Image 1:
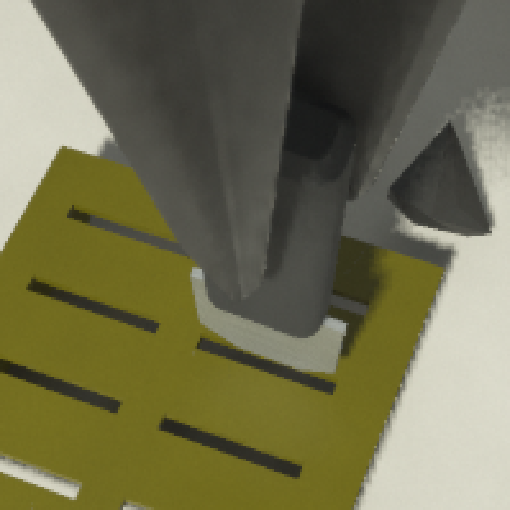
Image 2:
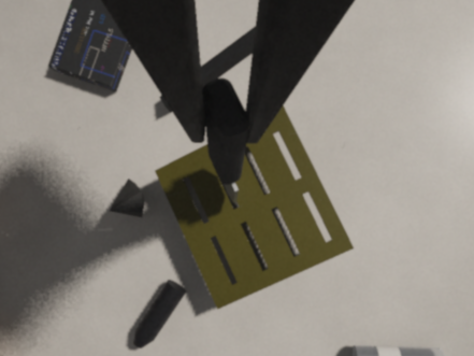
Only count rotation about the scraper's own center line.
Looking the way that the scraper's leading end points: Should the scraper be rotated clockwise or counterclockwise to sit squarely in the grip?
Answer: Clockwise

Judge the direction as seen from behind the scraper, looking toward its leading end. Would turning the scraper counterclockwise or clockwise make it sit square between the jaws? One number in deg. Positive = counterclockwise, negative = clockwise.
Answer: -25
